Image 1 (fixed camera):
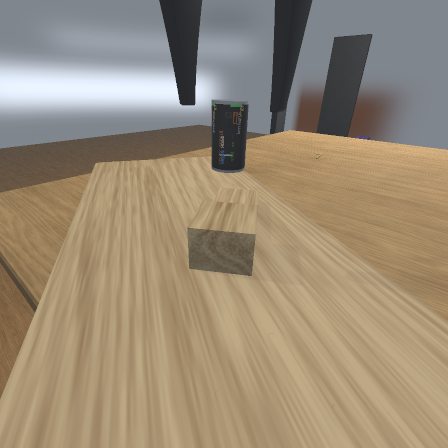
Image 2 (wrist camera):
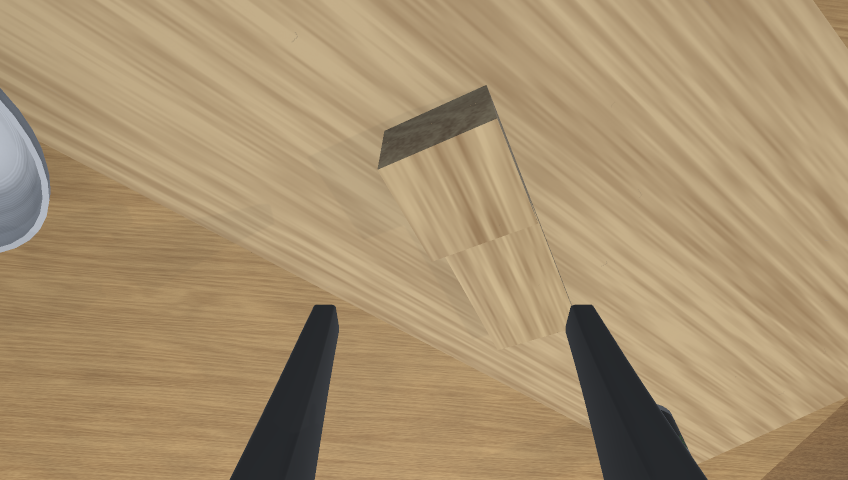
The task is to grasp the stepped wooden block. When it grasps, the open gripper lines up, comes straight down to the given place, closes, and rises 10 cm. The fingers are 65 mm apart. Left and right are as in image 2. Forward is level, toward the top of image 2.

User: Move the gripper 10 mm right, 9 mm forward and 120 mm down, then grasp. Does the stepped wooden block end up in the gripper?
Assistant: No.

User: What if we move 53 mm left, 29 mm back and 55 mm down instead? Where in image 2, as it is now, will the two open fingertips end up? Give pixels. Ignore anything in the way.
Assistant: (238, 269) and (395, 269)

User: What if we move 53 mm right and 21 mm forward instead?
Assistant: (536, 260) and (792, 259)
